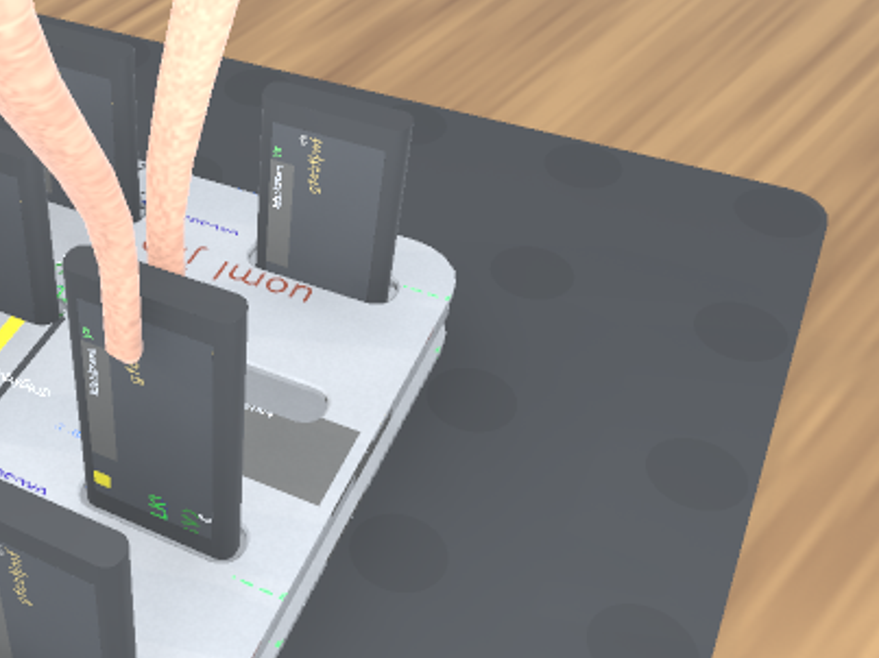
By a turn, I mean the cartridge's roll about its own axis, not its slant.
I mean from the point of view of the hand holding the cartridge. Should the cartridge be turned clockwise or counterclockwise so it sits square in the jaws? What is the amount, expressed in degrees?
Clockwise, 6 deg
